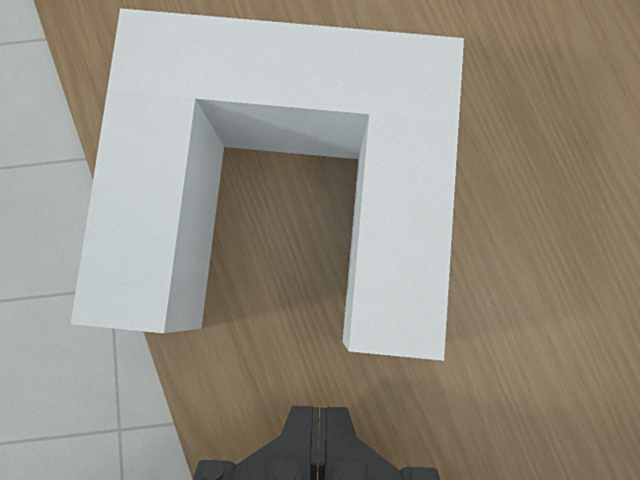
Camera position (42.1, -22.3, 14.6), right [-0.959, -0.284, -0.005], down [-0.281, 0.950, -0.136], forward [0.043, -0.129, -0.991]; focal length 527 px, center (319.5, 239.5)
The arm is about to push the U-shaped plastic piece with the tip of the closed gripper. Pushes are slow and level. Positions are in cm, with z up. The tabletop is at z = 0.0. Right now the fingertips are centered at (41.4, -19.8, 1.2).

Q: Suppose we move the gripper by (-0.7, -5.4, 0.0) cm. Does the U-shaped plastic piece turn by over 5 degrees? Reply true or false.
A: true

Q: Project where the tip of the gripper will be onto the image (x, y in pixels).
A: (405, 223)

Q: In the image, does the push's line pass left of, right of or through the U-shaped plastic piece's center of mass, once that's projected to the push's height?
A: Right of it
